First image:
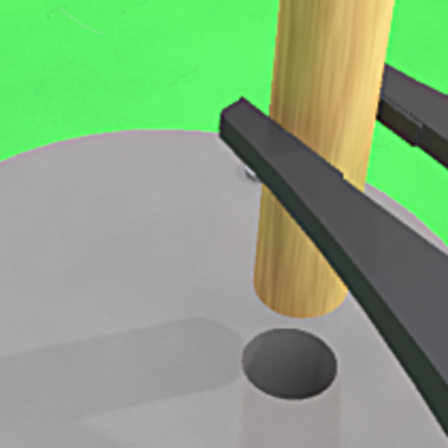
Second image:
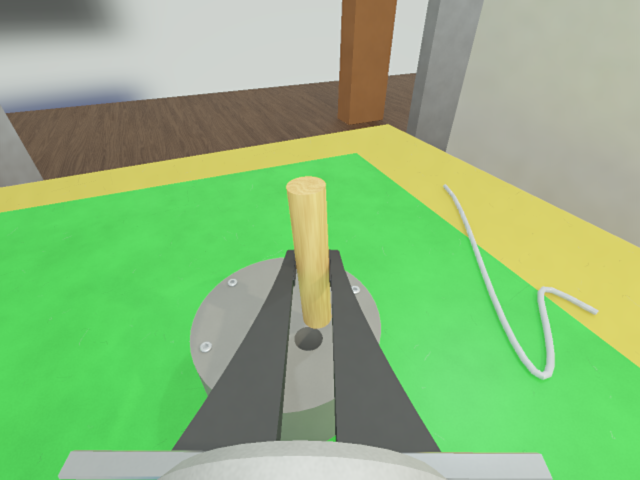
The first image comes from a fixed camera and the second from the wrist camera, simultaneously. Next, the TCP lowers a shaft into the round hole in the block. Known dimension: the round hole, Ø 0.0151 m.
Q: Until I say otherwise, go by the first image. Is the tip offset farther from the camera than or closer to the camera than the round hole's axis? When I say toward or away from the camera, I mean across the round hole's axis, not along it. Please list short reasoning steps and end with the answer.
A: The first image: tip at [300, 282], round hole at [289, 363]
The second image: tip at [317, 316], round hole at [308, 338]
Let g be the gap along the axis, d the offset away from the first image's camera, and s the offset to the right in the first image
s ≈ -0.5 mm
In the first image it looks 12.8 mm out along the axis: 0.65 g + 0.76 d = 12.8
In the second image it looks 4.7 mm across the axis (right is positive): 0.83 d + 0.56 s = 4.7
Solving: g = 12.7 mm, d = 6.0 mm
Final answer: farther
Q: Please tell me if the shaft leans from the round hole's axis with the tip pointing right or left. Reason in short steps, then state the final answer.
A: Tip at [300, 282]
50 mm back along its center line: [331, 39]
If it were straight, that would be at [346, 30]
The difference has a component of 13.2 px left
At about 7.63 px/mm, that's 13.2 / 7.63 = 1.7 mm
Its rear end leans asin(1.7 / 50) = 2° that way, so its tip points right
Final answer: right
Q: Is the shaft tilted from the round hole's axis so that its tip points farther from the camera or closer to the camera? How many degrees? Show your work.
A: Tip at [300, 282]
50 mm back along its center line: [331, 39]
If it were straight, that would be at [346, 30]
The difference has a component of 9.9 px closer to the camera
At about 4.81 px/mm, that's 9.9 / 4.81 = 2.1 mm
Its rear end leans asin(2.1 / 50) = 2° that way, so its tip points farther from the camera
Final answer: 2° farther
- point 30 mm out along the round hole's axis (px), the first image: [313, 231]
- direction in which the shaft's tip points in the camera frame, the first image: [0.11, 0.61, 0.79]
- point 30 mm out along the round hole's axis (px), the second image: [307, 299]
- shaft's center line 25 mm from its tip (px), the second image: [314, 282]
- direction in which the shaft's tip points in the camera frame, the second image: [0.05, 0.80, 0.60]
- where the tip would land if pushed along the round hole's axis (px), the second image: [317, 331]
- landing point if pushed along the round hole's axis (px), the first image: [291, 334]
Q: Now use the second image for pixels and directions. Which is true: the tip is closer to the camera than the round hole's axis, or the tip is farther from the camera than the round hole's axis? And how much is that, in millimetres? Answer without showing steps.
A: 4.0 mm farther
